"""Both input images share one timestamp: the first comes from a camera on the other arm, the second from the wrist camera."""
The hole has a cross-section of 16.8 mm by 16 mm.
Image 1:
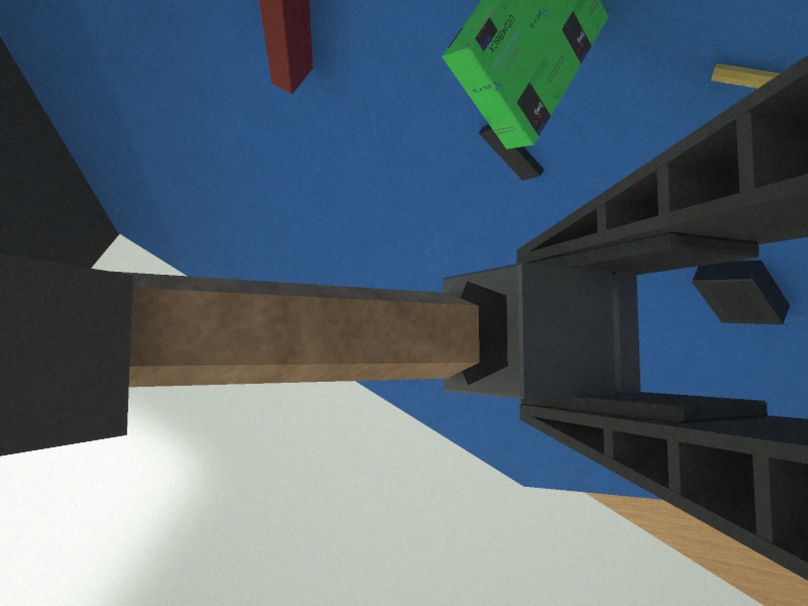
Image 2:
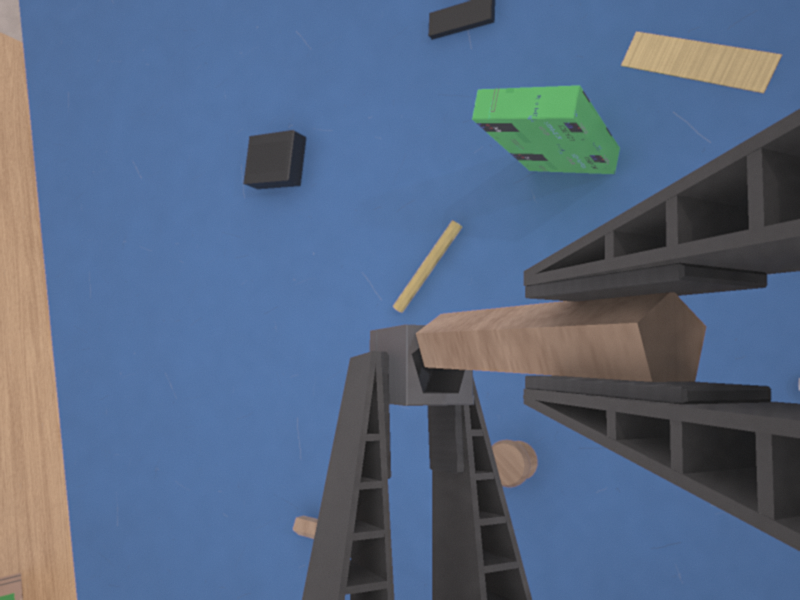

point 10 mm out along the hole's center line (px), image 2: [460, 364]
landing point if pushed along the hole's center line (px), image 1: [457, 335]
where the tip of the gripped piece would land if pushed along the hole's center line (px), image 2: [439, 343]
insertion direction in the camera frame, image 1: [0.86, 0.04, 0.50]
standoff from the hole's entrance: 0 mm
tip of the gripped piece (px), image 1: [455, 335]
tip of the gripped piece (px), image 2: [440, 343]
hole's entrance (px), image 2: [441, 365]
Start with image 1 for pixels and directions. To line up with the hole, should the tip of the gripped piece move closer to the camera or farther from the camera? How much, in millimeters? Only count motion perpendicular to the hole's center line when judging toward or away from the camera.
6 mm closer
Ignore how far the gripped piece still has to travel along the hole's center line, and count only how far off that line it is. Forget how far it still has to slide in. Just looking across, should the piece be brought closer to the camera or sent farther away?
closer
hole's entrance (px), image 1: [477, 332]
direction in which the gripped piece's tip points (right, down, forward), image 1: [0.84, 0.04, 0.53]
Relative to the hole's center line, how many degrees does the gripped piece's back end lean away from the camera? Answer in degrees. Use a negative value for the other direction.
-2
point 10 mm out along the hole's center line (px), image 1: [423, 331]
